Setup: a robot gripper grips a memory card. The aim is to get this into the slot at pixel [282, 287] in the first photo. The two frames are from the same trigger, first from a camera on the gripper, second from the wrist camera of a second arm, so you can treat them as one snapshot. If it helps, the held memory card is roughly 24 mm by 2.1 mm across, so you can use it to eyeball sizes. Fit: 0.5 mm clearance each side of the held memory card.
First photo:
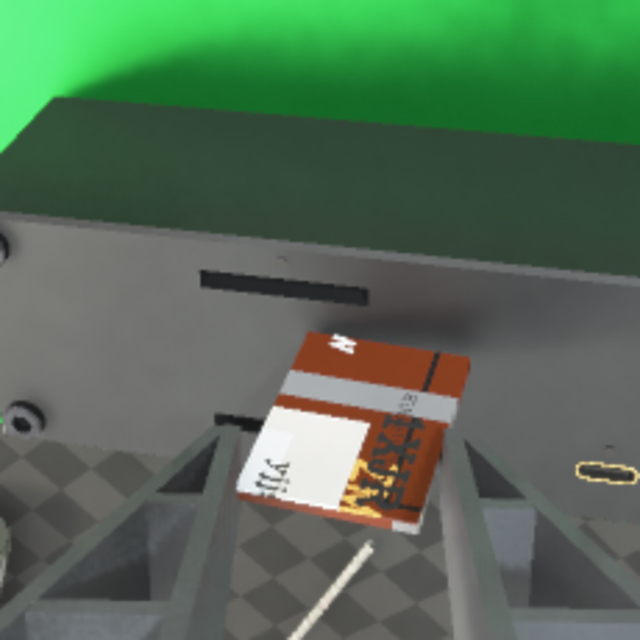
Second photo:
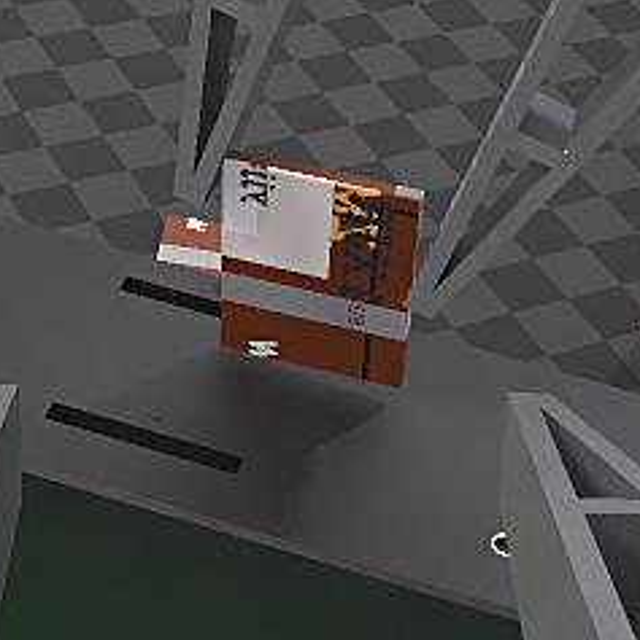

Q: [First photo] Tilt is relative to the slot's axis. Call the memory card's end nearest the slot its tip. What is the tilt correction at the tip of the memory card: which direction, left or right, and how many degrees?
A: Left, 2°
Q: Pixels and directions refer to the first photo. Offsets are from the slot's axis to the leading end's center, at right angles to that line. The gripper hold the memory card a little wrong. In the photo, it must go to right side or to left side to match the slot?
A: Left side
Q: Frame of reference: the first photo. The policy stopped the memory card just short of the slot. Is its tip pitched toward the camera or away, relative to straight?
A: Its tip is pitched toward the camera.
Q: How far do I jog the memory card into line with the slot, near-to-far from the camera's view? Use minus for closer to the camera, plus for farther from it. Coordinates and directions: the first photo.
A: -1.8 mm
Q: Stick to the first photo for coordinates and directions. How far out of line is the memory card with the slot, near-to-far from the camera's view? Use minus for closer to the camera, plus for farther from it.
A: +1.8 mm
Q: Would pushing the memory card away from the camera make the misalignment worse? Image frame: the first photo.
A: Yes
